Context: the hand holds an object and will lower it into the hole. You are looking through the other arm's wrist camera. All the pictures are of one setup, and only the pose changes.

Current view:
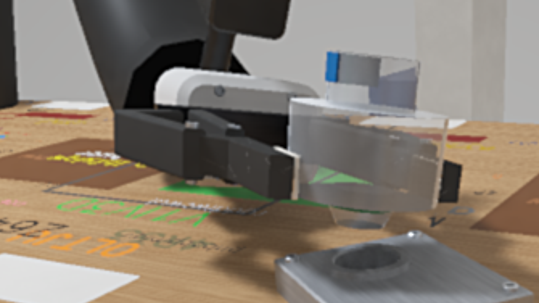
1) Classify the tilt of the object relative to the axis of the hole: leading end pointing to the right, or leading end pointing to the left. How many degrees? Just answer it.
left, 9°

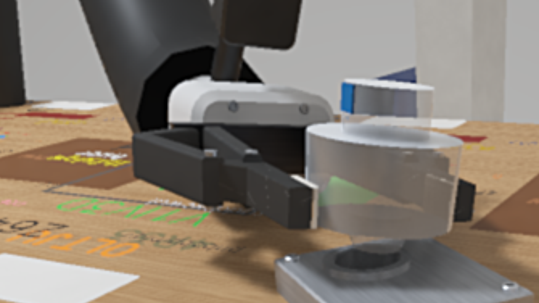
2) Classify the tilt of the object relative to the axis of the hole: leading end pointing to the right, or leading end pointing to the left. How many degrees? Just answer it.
left, 7°

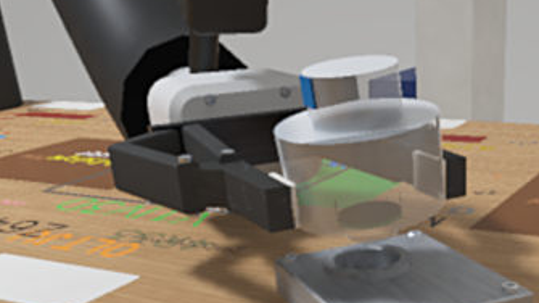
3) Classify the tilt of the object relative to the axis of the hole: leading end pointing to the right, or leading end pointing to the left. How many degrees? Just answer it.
right, 4°

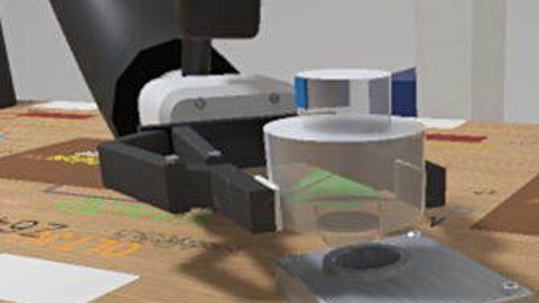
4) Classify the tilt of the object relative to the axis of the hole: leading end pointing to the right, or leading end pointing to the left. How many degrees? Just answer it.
left, 2°

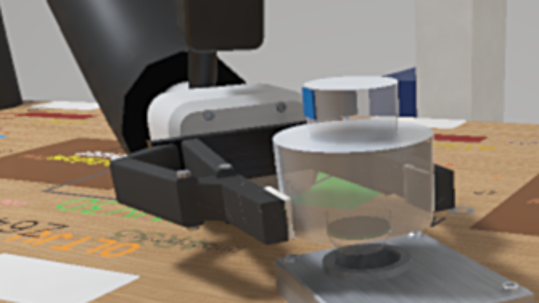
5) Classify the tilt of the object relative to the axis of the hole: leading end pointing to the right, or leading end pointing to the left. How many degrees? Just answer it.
0°
